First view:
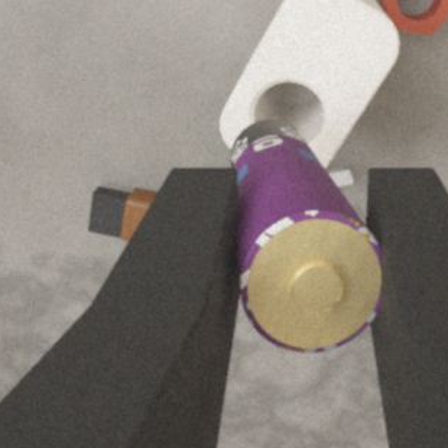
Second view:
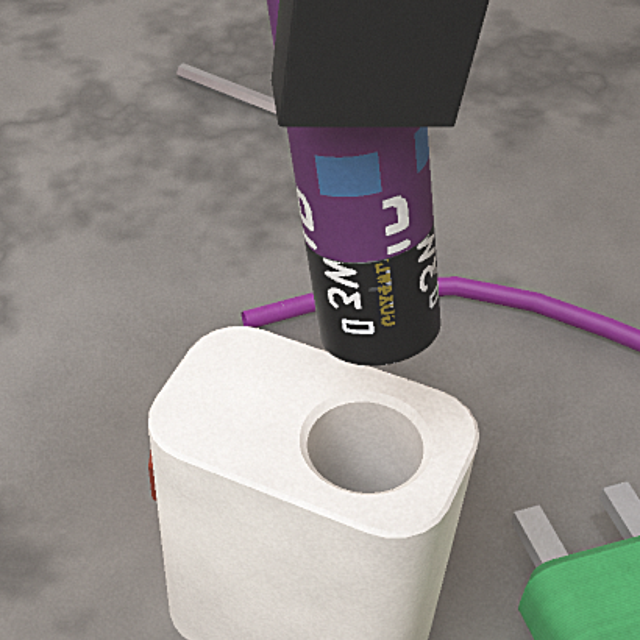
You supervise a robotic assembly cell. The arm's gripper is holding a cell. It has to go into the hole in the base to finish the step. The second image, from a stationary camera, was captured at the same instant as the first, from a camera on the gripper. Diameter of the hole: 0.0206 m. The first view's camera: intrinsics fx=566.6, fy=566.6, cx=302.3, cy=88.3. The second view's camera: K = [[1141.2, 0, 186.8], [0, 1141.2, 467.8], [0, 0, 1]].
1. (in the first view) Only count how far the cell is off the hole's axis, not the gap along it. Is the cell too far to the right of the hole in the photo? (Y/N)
N
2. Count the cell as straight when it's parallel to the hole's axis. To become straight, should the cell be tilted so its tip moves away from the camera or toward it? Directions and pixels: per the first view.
It should be tilted so its tip moves toward the camera.
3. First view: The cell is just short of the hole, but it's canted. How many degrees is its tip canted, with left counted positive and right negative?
+8°
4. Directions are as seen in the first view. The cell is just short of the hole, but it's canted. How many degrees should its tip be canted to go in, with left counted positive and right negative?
-8°
